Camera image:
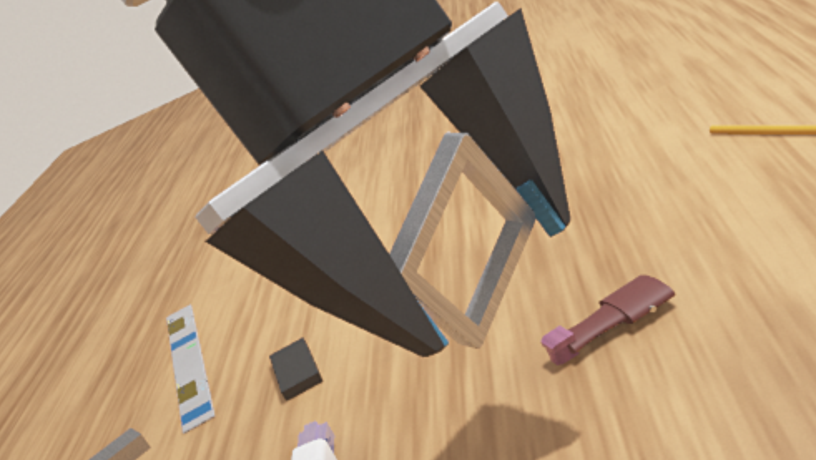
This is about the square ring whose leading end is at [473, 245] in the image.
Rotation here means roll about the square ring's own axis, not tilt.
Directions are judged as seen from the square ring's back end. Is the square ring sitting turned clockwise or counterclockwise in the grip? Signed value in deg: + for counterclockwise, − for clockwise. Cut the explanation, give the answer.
-30
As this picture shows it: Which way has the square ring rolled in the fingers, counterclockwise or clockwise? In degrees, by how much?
30° counterclockwise
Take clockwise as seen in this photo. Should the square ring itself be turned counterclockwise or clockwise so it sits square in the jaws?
Clockwise
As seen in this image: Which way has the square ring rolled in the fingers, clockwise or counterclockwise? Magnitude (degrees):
30° counterclockwise
